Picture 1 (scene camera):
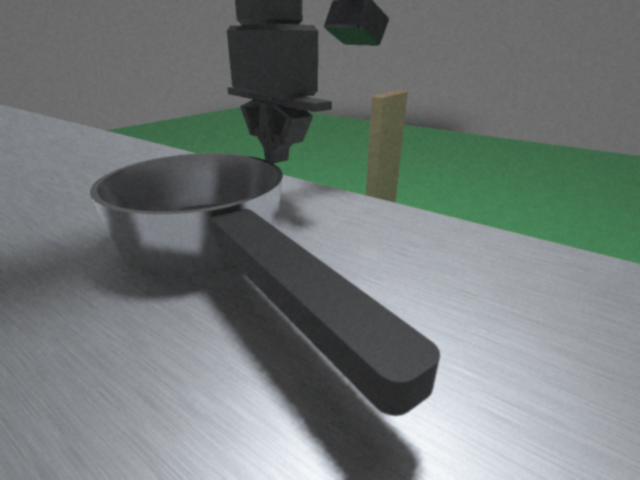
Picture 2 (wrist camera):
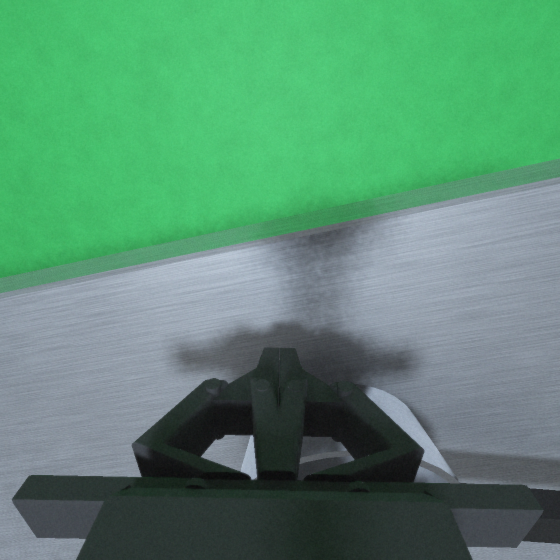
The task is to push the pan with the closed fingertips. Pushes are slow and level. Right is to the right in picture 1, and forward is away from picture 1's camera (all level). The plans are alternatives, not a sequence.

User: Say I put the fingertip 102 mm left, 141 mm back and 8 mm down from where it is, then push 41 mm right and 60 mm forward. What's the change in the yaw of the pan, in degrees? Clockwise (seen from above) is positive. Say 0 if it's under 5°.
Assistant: 23

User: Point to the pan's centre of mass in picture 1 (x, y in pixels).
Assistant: [205, 221]

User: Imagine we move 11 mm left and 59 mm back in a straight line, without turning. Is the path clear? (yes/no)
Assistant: no
